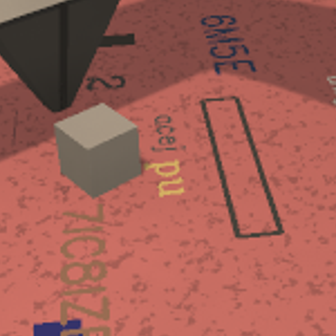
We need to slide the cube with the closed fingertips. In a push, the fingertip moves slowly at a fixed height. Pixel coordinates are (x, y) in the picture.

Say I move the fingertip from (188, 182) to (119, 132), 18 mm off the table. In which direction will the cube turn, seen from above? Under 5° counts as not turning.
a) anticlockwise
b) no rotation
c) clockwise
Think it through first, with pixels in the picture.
In the picture, it goes mostly left.
The center of mass is at (98, 149). Projected to the push's height, it's at (97, 141).
The push's line passes above the center of mass.
Pushing left, above the center of mass, turns it counterclockwise.
Answer: a
